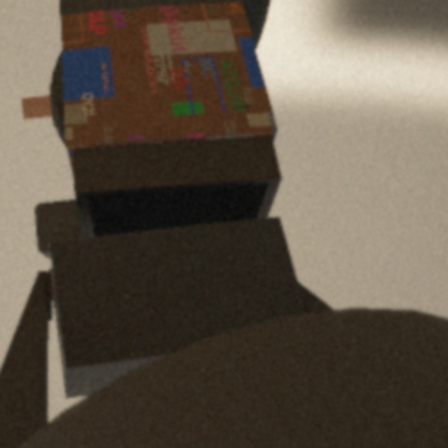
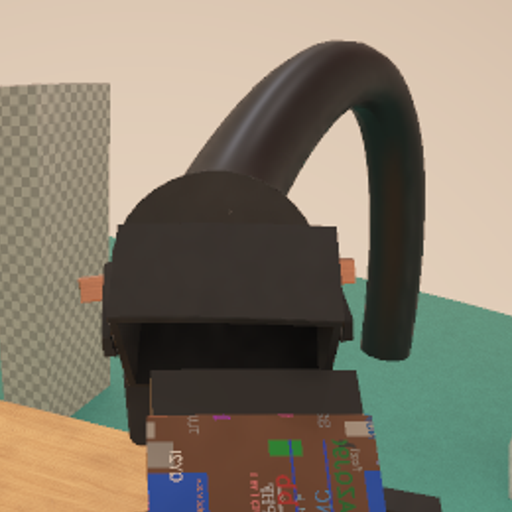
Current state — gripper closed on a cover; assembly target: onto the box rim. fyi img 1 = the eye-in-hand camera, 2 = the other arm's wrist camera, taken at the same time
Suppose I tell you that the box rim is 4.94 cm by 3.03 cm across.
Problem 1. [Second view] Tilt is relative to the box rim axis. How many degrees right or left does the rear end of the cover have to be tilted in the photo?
6° left.
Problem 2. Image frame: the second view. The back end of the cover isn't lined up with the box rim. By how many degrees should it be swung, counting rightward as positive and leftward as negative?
-6°
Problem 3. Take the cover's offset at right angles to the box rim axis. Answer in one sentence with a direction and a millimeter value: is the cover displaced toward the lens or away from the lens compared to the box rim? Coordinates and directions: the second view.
It is displaced 6.5 mm toward the lens.
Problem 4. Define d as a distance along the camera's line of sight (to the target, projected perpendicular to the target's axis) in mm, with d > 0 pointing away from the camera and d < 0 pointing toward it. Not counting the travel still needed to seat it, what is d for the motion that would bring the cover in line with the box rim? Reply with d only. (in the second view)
6.5
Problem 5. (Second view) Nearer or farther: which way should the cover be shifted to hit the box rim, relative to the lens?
Farther
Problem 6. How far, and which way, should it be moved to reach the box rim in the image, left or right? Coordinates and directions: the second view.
4.5 mm right
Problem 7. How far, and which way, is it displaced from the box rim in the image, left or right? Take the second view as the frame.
4.5 mm left
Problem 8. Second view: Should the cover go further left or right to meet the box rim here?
right
